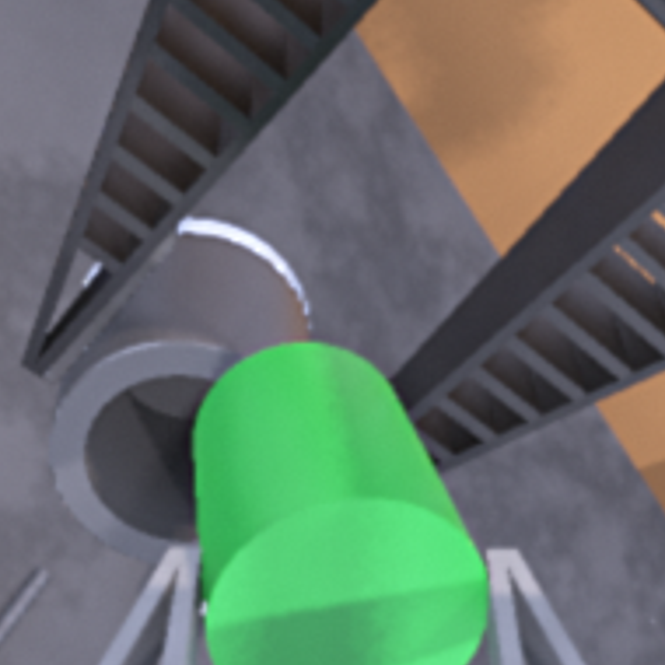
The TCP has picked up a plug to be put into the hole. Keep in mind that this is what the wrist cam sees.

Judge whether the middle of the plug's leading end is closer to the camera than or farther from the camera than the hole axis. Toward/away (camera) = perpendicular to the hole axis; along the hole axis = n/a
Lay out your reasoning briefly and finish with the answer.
Leading end at (298,437), hole at (183,461)
Gap along the axis ≈ 30.5 mm
Pushed straight in, it lands at (295,327)
Its miss has a component of 138.8 px closer to the camera
Scale that way ≈ 5.97 px/mm
Offset = 138.8 / 5.97 = 23.2 mm
=> Closer
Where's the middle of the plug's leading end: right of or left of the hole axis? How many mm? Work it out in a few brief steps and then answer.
Leading end at (298,437), hole at (183,461)
Gap along the axis ≈ 30.5 mm
Pushed straight in, it lands at (295,327)
Its miss has a component of 107.7 px right
Scale that way ≈ 6.83 px/mm
Offset = 107.7 / 6.83 = 15.8 mm
=> Right, 15.8 mm
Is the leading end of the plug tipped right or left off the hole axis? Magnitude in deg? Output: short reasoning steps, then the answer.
Leading end at (298,437)
30 mm back along its center line: (337,574)
If it were straight, that would be at (303,576)
The difference has a component of 33.9 px right
At about 9.03 px/mm, that's 33.9 / 9.03 = 3.8 mm
Its tail end leans asin(3.8 / 30) = 7° that way, so its leading end points left
=> Left, 7°
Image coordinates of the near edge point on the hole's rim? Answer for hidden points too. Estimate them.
(183,375)
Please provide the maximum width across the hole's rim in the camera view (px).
197 px
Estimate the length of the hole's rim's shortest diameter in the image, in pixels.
165 px
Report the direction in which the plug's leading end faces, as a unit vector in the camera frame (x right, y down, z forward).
[-0.19, -0.58, 0.79]
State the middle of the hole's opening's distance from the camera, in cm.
22.8 cm
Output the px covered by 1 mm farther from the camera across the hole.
5.6
